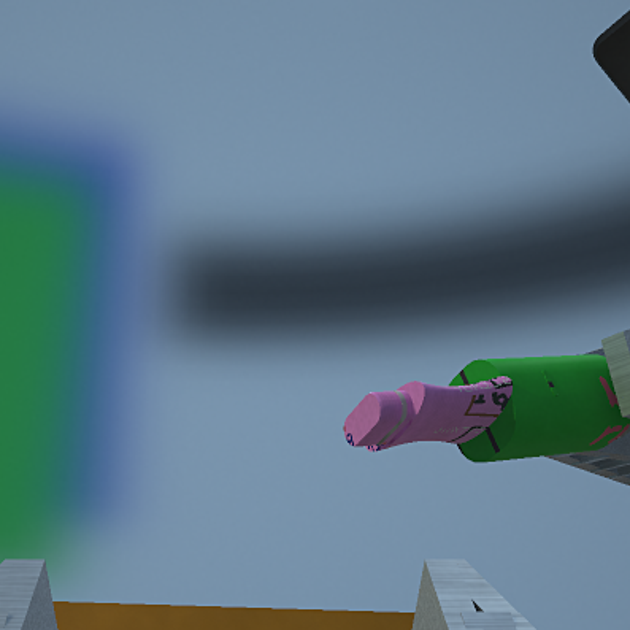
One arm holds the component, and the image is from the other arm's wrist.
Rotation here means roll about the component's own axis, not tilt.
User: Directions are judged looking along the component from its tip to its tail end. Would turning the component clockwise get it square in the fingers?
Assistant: yes
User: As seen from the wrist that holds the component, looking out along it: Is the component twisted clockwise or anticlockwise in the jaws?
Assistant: clockwise
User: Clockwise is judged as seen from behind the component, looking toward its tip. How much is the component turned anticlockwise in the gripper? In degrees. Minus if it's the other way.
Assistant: -16
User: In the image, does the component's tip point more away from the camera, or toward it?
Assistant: toward
